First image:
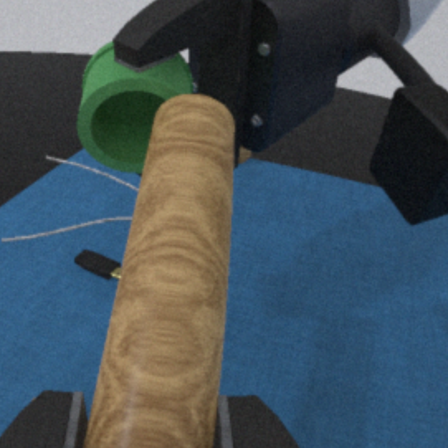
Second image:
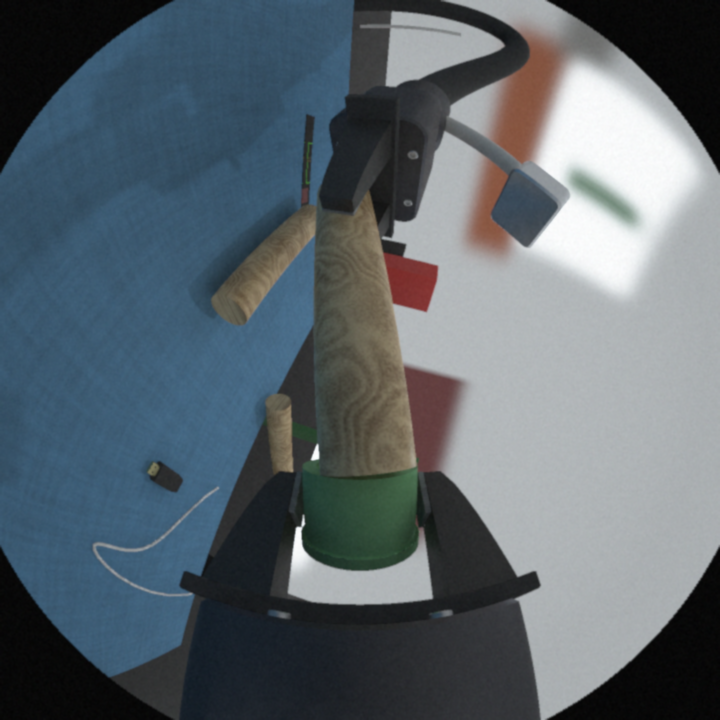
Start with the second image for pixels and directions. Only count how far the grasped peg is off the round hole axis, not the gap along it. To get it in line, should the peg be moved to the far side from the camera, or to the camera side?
To the far side from the camera, 20.1 mm.

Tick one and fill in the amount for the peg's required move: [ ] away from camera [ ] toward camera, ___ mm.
Away from camera, 20.1 mm

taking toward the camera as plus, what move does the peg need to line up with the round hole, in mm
-20.1 mm

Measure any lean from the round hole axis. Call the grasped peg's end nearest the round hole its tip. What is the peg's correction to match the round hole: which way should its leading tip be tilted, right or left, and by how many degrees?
Left, 5 degrees

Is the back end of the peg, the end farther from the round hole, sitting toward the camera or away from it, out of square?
Away from it

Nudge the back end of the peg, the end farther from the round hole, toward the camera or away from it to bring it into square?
Toward the camera

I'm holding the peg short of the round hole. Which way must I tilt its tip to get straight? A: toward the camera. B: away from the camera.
B

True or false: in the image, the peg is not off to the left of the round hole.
True
